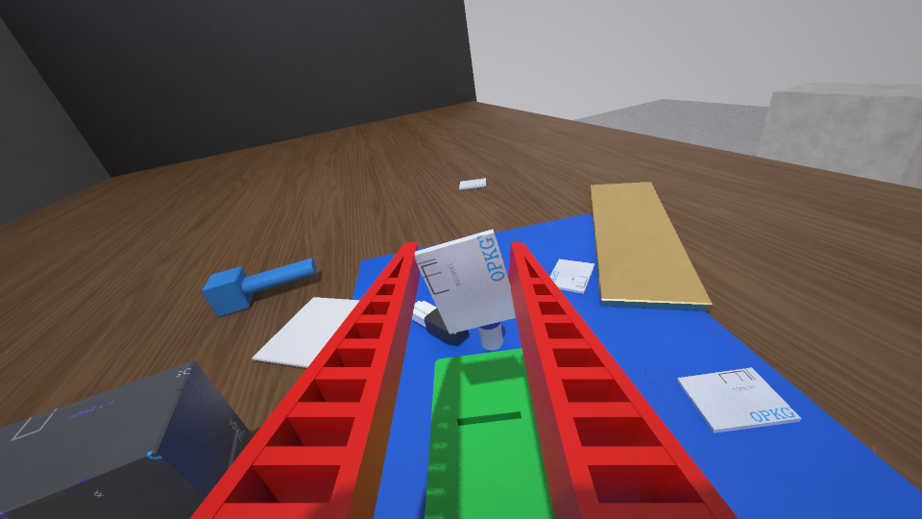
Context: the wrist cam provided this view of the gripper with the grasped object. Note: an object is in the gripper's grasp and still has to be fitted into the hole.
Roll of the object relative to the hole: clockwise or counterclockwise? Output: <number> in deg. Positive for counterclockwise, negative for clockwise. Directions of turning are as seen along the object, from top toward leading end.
-1.2

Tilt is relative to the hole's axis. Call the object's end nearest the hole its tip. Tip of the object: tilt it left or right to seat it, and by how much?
Left by 9.1°

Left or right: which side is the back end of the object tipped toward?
Left

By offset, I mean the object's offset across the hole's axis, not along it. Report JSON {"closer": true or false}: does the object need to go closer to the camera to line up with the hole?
{"closer": true}

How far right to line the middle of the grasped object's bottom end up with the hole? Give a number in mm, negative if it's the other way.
-5

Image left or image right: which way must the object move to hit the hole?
Image left
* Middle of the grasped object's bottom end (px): (484, 323)
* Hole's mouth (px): (488, 418)
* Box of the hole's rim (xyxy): [456, 411, 521, 425]
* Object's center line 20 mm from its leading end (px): (465, 275)
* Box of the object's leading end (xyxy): [449, 312, 520, 334]
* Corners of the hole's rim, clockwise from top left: (456, 418), (520, 411), (521, 418), (456, 425)
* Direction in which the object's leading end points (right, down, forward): [0.31, 0.82, 0.48]
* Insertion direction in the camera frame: [0.16, 0.85, 0.50]
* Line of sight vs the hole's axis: 34.4°
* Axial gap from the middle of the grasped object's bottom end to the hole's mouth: 44 mm
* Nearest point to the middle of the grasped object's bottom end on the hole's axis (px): (472, 334)
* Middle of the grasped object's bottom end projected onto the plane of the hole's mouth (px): (498, 407)
